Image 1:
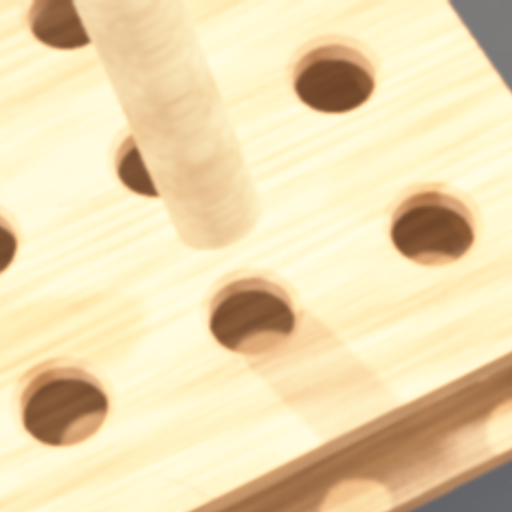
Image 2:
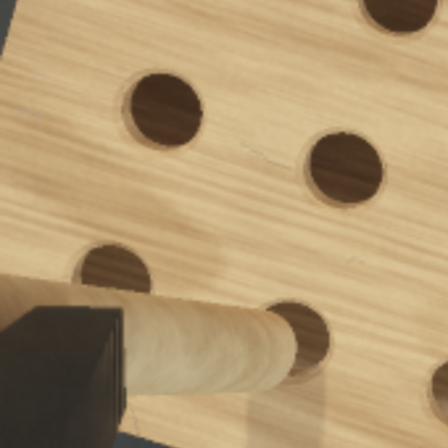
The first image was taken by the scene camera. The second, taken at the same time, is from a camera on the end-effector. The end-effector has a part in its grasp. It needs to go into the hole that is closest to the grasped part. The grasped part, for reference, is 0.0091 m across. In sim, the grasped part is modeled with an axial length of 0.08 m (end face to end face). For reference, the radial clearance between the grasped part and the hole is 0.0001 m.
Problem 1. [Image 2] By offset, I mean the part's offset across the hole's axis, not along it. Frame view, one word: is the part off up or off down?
up
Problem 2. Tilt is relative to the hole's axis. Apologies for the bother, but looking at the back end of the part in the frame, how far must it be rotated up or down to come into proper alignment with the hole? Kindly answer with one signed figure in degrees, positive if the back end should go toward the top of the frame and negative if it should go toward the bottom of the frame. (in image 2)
-20.8°
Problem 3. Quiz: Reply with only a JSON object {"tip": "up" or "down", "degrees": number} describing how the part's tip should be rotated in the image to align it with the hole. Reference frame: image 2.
{"tip": "up", "degrees": 20.8}
